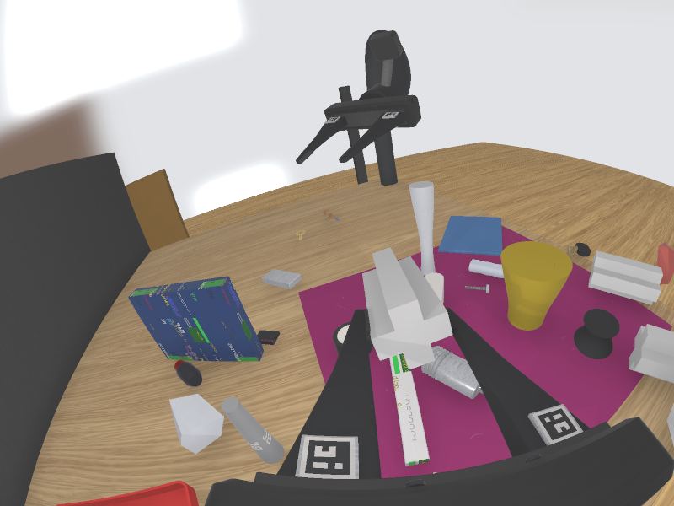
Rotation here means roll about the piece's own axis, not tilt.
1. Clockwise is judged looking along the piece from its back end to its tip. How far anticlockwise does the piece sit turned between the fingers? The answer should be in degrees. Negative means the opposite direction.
21
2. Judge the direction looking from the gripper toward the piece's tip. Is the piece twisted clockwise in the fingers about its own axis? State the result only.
no
